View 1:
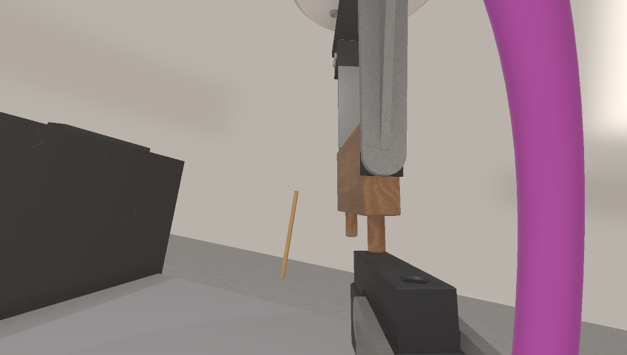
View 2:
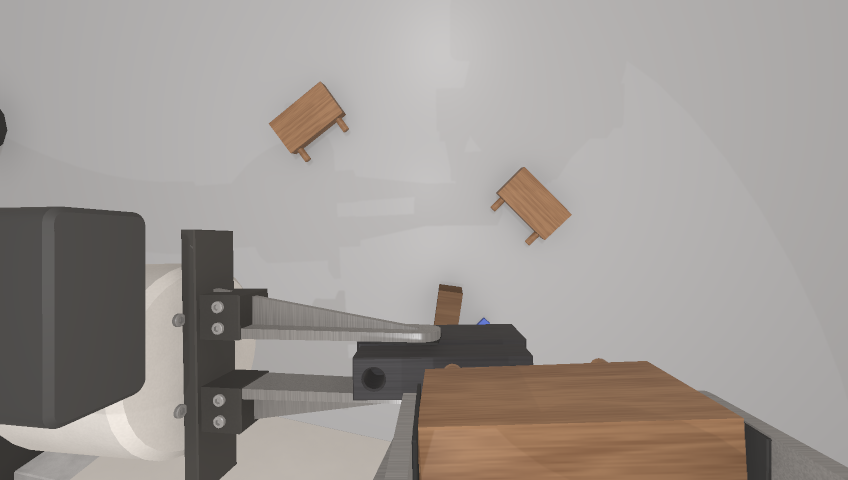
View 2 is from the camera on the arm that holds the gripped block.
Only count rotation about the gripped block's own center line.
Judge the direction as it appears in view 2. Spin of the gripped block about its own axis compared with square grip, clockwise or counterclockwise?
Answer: Counterclockwise
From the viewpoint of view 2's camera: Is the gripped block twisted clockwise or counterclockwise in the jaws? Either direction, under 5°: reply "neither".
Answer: neither
